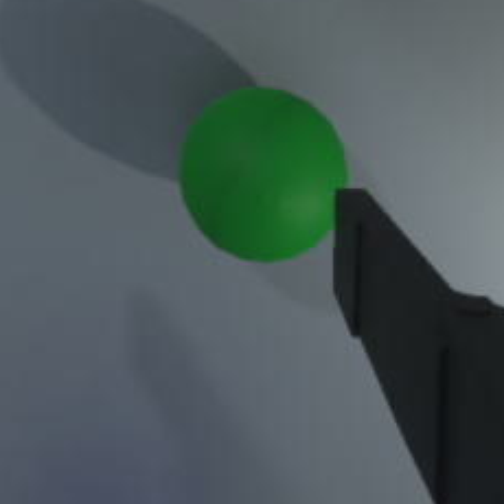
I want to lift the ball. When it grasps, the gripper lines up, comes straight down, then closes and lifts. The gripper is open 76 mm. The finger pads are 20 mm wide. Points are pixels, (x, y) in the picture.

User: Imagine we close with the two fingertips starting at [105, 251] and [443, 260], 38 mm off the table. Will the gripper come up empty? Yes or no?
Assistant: Yes
